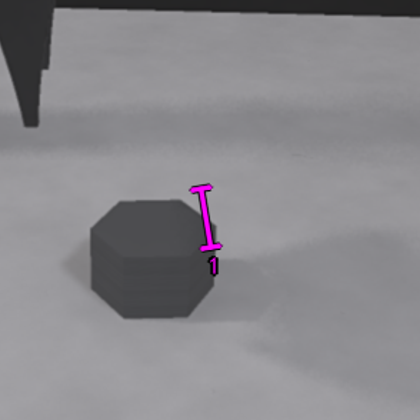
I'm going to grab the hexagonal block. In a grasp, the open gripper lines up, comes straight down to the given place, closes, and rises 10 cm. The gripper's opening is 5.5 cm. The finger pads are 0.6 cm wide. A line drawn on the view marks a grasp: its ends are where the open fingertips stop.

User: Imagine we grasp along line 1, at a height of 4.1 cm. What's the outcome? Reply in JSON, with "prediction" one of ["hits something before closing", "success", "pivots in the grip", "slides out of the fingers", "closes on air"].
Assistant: {"prediction": "closes on air"}
